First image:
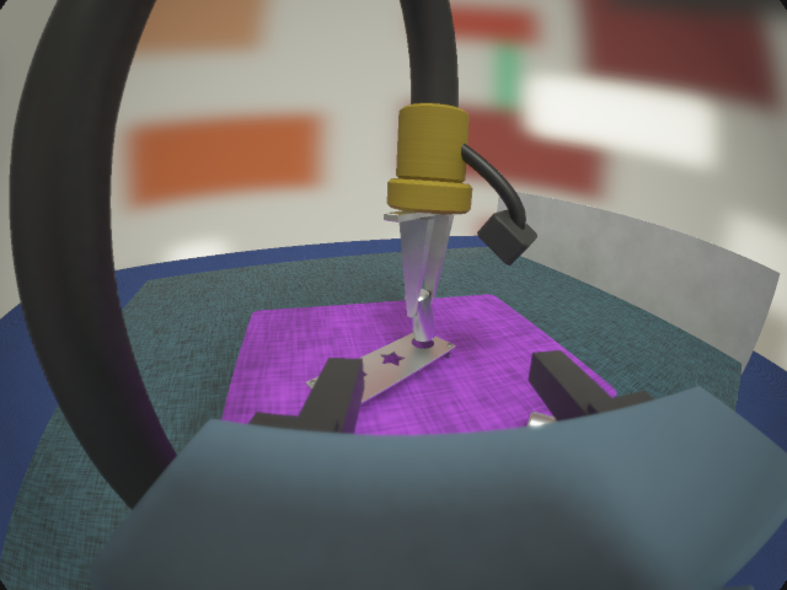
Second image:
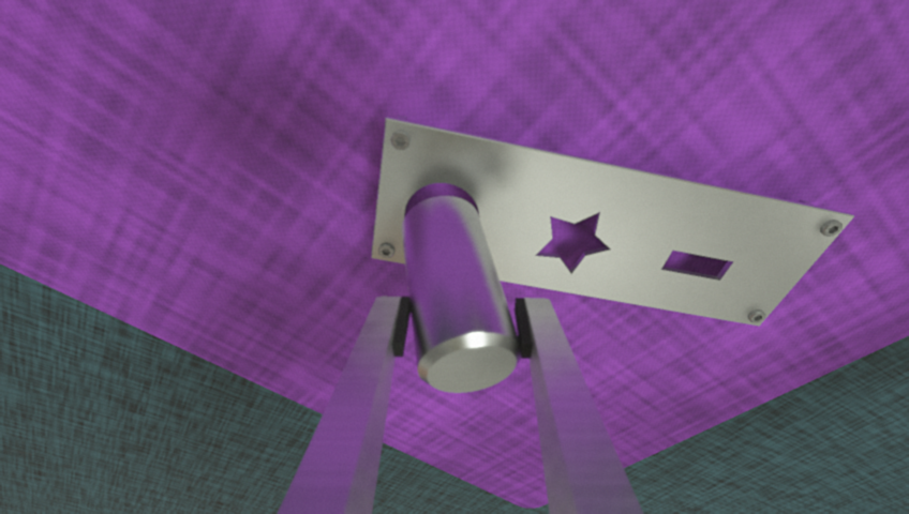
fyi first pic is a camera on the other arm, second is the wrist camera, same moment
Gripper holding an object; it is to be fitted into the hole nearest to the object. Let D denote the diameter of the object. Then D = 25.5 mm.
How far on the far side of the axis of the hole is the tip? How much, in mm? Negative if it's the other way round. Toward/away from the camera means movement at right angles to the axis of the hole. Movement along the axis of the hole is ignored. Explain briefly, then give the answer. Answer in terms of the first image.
The first image: tip at (425, 336), hole at (422, 342)
The second image: tip at (440, 223), hole at (441, 217)
Let g be the gap along the axis, d the offset away from the first image's camera, and s the offset to the right in the first image
s ≈ 2.5 mm
In the first image it looks 7.2 mm out along the axis: 0.86 g + 0.52 d = 7.2
In the second image it looks -0.3 mm across the axis (right is positive): -0.85 d - 0.53 s = -0.3
Solving: g = 9.1 mm, d = -1.2 mm
So: -1.2

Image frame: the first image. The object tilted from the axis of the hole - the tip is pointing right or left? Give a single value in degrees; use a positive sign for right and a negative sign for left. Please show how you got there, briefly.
Tip at (425, 336)
30 mm back along its center line: (420, 313)
If it were straight, that would be at (428, 311)
The difference has a component of 7.3 px left
At about 0.94 px/mm, that's 7.3 / 0.94 = 7.8 mm
Its tail end leans asin(7.8 / 30) = 15° that way, so its tip points right
So: 15

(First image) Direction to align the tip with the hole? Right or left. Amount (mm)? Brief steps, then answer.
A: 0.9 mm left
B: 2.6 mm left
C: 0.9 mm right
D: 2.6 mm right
Tip at (425, 336), hole at (422, 342)
Gap along the axis ≈ 9.1 mm
Pushed straight in, it lands at (424, 343)
Its miss has a component of 2.3 px right
Scale that way ≈ 0.89 px/mm
Offset = 2.3 / 0.89 = 2.6 mm
So: B

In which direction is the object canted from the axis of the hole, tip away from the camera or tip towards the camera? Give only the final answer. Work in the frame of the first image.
Away
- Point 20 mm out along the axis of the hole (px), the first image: (424, 326)
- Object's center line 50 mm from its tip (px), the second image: (469, 358)
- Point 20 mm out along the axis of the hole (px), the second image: (438, 249)
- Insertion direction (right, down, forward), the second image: [0.02, -0.57, 0.82]
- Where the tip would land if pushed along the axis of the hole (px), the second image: (441, 210)

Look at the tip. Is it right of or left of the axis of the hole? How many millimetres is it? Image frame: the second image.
Left, 0.3 mm

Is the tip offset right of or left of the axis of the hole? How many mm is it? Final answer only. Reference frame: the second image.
Left, 0.3 mm
